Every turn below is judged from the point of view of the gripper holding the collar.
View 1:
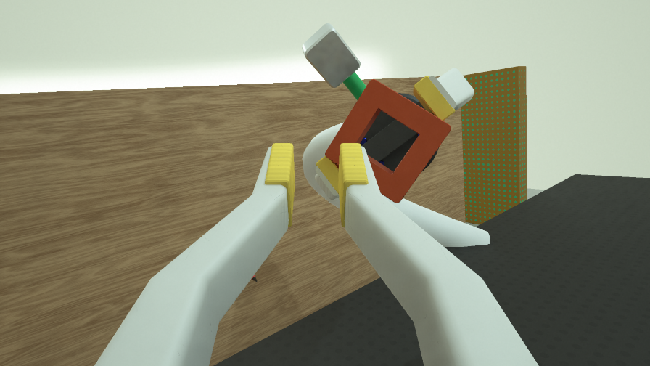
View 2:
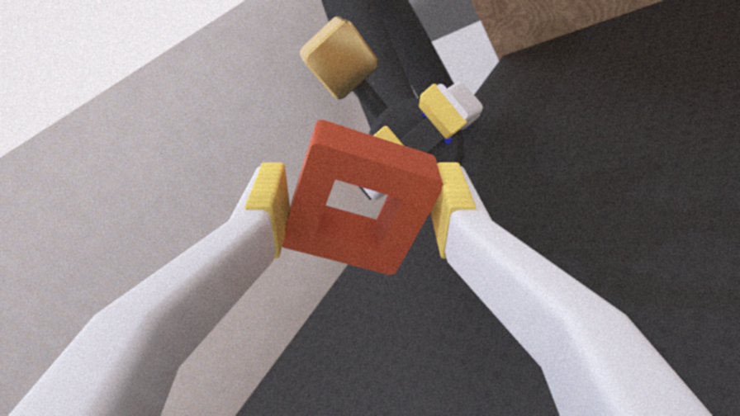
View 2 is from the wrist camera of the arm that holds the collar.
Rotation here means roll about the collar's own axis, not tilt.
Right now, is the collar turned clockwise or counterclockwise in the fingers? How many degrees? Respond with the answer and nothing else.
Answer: Clockwise, 19°
